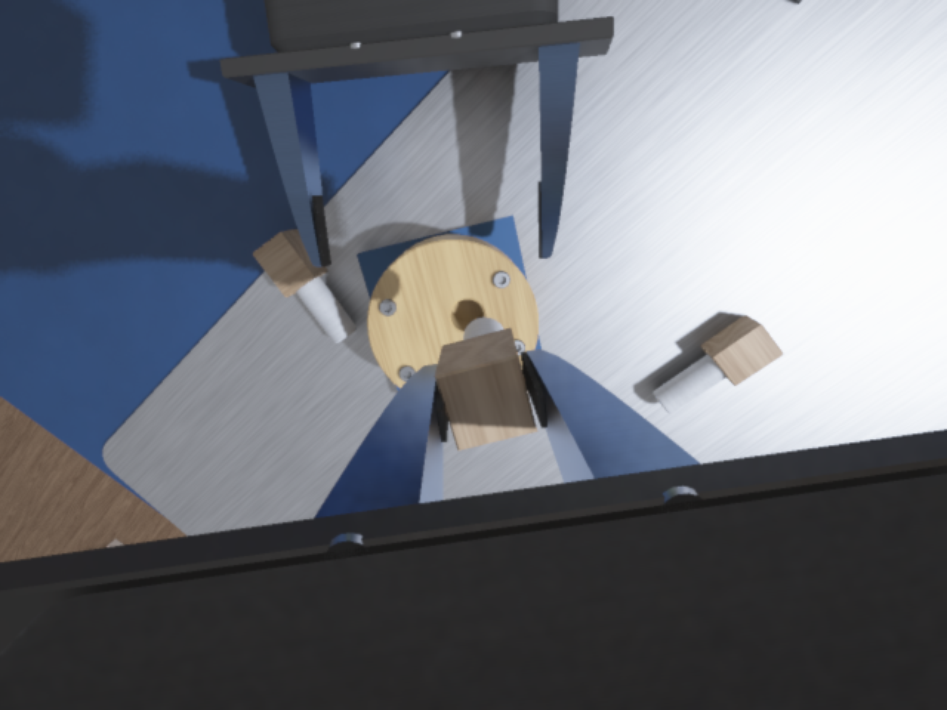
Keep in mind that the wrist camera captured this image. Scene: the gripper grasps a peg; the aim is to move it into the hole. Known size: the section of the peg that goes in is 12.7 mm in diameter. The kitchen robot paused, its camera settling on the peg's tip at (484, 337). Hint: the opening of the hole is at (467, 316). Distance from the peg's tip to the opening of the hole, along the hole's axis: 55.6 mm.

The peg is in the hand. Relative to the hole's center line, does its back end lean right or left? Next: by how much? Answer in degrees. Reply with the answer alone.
left, 2.1°
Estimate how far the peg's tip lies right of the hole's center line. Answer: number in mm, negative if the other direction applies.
+4.4
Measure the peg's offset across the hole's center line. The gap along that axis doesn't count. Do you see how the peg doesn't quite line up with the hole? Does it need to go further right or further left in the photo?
It needs to go further left.
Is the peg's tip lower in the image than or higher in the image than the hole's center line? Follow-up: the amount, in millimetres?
higher, 5.6 mm
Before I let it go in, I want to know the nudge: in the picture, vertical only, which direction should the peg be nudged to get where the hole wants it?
Down
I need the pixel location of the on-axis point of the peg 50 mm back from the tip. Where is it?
(486, 400)
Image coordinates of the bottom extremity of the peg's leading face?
(484, 355)
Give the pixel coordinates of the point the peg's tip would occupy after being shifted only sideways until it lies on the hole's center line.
(469, 356)
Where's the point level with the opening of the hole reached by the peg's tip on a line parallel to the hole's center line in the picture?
(478, 302)
